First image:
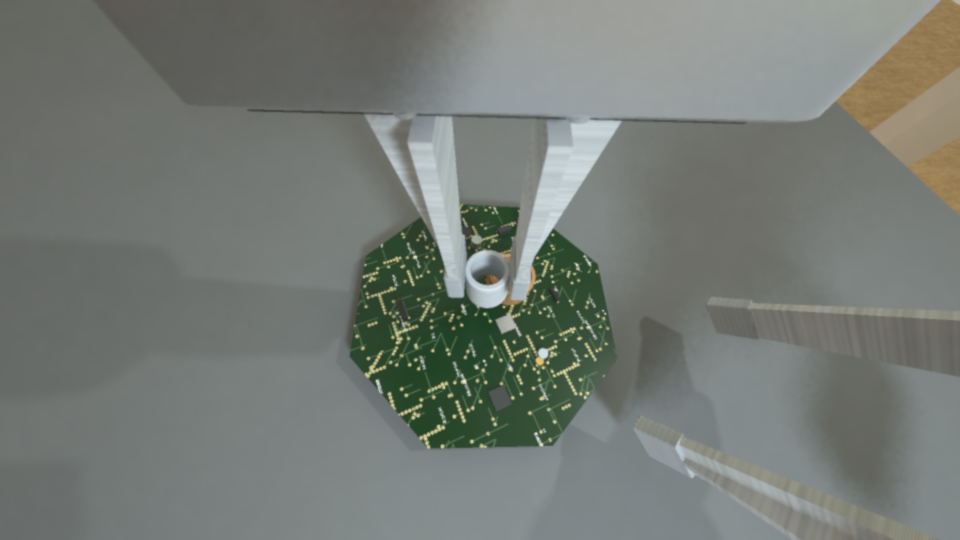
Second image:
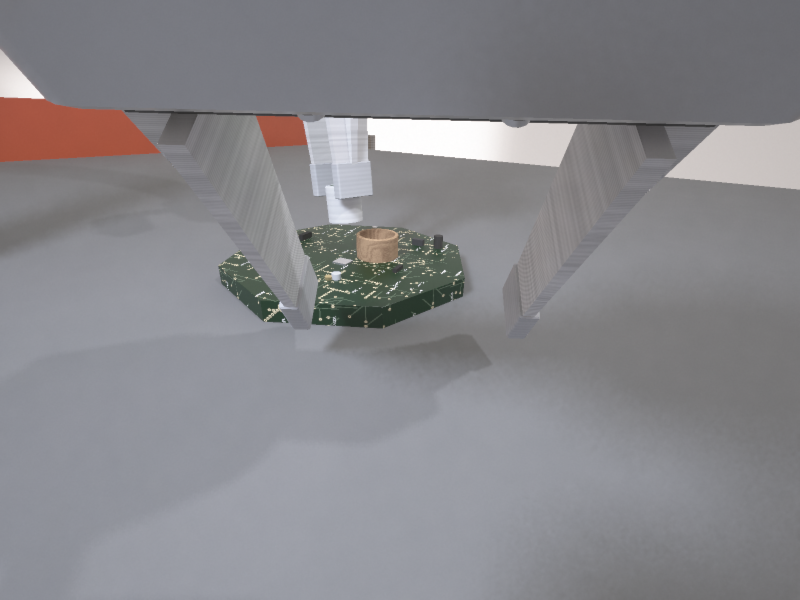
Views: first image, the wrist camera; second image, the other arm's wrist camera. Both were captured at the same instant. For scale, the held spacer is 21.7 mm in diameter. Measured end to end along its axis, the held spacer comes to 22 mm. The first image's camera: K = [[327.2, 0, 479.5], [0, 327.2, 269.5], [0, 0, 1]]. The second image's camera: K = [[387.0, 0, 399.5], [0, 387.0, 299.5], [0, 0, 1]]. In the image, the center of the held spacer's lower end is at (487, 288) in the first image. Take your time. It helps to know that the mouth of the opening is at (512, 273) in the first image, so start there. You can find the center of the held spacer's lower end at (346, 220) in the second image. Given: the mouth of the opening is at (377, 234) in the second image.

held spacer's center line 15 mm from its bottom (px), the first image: (487, 276)
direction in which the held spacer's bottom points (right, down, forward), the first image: [0.01, 0.46, 0.89]
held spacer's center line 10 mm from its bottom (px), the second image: (344, 204)
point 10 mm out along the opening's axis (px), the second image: (377, 218)
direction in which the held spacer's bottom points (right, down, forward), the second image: [0.05, 0.93, 0.36]
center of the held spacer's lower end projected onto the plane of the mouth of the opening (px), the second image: (346, 231)
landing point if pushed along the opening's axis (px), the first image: (485, 294)
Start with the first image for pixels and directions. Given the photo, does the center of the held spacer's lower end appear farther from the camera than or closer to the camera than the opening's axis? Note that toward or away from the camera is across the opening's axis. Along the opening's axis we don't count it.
closer
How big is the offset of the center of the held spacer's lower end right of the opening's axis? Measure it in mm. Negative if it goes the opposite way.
-10.2
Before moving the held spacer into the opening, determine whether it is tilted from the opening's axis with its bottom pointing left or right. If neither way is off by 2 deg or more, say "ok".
right
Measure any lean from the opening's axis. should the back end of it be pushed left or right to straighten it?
right
